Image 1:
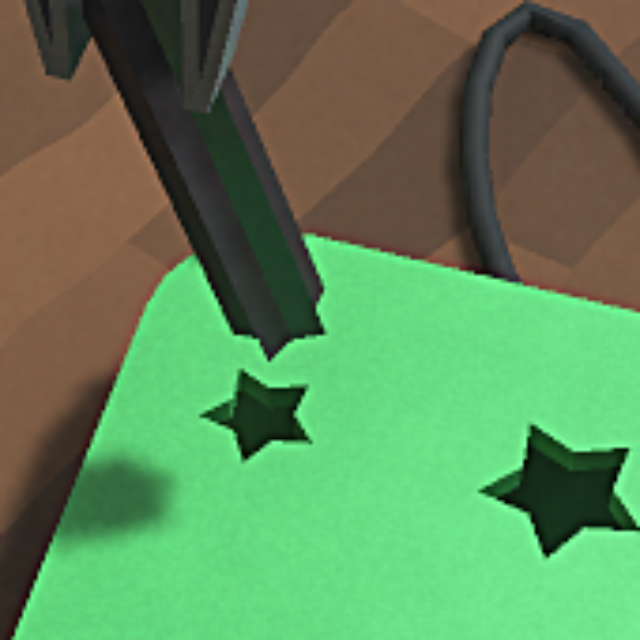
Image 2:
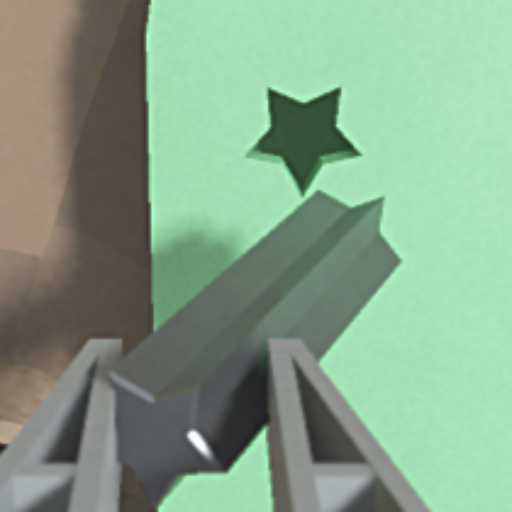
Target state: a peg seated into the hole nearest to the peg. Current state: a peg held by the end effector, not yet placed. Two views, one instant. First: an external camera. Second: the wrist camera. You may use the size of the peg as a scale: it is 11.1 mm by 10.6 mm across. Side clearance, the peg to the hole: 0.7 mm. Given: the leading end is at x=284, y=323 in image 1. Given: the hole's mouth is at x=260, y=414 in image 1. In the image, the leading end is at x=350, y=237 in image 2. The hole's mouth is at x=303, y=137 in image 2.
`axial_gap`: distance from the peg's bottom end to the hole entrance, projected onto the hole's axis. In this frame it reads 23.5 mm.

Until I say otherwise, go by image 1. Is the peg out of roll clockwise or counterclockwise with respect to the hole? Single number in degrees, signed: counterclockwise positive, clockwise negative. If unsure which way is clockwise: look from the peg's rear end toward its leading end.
-1
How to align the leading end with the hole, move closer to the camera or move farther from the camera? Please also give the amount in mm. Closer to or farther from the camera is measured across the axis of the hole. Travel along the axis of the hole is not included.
5 mm farther
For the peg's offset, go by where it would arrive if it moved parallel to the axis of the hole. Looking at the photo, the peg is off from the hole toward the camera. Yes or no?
Yes
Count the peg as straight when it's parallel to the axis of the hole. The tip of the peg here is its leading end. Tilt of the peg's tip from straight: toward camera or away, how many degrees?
Toward, 6°
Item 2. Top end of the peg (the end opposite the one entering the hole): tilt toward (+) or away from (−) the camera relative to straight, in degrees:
-6°
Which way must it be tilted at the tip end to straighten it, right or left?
left
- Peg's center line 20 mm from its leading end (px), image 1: x=225, y=191
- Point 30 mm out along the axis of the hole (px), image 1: x=269, y=246
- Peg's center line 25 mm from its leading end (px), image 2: x=273, y=316
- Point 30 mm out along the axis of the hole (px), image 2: x=323, y=212
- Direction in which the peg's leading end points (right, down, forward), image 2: [0.36, -0.36, 0.86]
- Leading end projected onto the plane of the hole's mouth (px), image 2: x=331, y=175
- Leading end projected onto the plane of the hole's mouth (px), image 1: x=277, y=451
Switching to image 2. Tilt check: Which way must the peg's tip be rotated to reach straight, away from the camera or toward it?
The tip must be rotated 7° toward the camera.
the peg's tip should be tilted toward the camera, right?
yes
